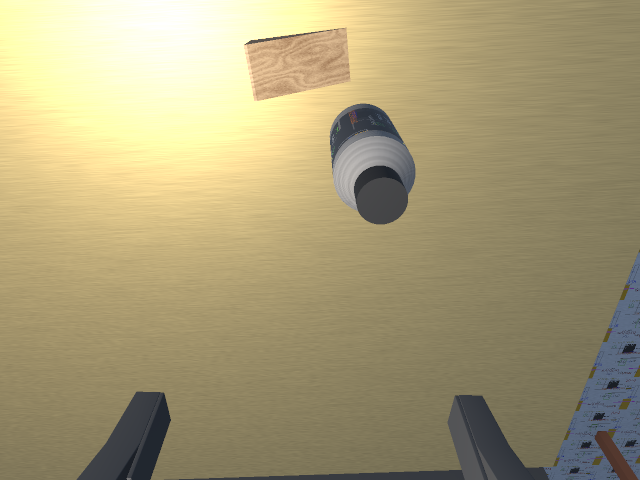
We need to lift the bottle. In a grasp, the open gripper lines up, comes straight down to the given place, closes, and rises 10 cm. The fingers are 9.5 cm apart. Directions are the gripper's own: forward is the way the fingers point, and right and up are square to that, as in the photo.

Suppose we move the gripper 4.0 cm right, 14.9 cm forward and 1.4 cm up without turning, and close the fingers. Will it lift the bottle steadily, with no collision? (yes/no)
yes

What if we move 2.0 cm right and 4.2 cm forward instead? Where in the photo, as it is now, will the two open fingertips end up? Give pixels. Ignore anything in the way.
(246, 321) and (469, 324)

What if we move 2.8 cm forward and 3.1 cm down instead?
(199, 398) and (419, 400)

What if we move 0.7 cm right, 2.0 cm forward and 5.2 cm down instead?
(216, 446) and (432, 448)

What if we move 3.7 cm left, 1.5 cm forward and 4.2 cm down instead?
(106, 442) and (335, 444)

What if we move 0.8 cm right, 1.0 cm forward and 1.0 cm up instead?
(195, 363) and (470, 367)

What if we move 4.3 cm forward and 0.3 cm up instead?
(198, 314) and (423, 317)

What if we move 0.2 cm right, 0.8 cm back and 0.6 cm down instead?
(169, 438) and (459, 440)
